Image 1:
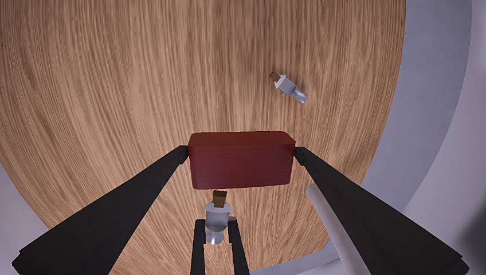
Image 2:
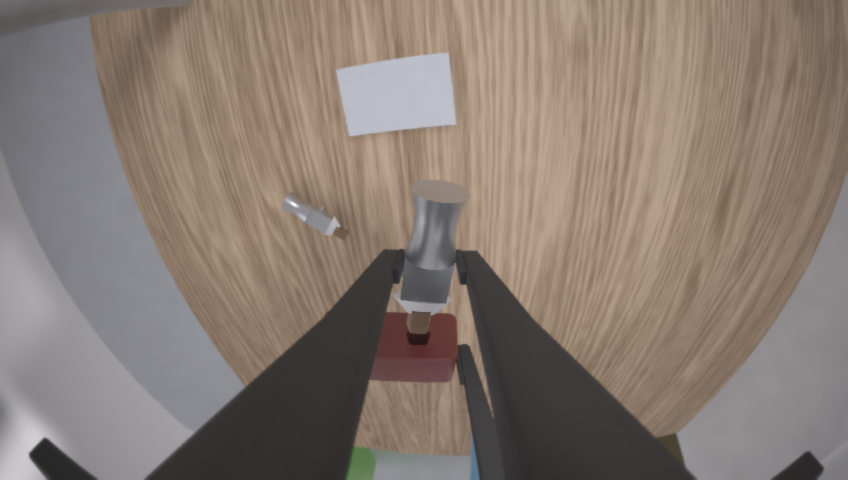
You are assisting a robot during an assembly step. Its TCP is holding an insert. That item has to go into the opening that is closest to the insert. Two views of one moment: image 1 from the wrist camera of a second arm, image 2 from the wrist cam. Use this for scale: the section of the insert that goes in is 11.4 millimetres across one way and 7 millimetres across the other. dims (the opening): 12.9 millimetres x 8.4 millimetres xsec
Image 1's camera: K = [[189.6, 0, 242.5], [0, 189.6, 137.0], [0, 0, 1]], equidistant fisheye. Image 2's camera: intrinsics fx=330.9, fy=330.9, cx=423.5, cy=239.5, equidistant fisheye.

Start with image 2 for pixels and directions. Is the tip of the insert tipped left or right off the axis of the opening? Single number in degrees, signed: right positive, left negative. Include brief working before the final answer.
Tip at (417, 328)
50 mm back along its center line: (431, 245)
If it were straight, that would be at (415, 263)
The difference has a component of 17.7 px right
At about 2.54 px/mm, that's 17.7 / 2.54 = 7.0 mm
Its rear end leans asin(7.0 / 50) = 8° that way, so its tip points left
Final answer: -8
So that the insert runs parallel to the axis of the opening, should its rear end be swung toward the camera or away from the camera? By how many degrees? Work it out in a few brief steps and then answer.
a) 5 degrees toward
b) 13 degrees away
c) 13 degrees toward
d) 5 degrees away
Tip at (417, 328)
50 mm back along its center line: (431, 245)
If it were straight, that would be at (415, 263)
The difference has a component of 20.6 px away from the camera
At about 1.87 px/mm, that's 20.6 / 1.87 = 11.0 mm
Its rear end leans asin(11.0 / 50) = 13° that way, so its tip points toward the camera
Final answer: c
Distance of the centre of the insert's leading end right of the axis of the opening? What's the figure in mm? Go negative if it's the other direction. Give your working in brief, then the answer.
Tip at (417, 328), opening at (418, 337)
Gap along the axis ≈ 12.1 mm
Pushed straight in, it lands at (418, 340)
Its miss has a component of 0.1 px right
Scale that way ≈ 1.89 px/mm
Offset = 0.1 / 1.89 = 0.1 mm
Final answer: 0.1
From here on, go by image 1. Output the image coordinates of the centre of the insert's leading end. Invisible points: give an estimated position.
(220, 193)
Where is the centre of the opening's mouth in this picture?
(220, 180)
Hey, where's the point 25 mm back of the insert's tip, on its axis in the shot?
(217, 211)
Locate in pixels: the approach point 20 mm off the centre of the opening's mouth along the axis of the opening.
(220, 200)
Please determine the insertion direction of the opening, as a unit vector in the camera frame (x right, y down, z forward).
[0.02, -0.94, -0.34]
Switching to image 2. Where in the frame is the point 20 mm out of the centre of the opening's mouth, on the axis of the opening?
(417, 318)
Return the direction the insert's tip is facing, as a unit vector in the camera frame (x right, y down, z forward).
[-0.13, 0.84, 0.52]
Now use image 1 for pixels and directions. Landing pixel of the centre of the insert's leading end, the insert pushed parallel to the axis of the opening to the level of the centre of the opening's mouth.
(219, 181)
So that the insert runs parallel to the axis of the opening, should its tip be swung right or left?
left
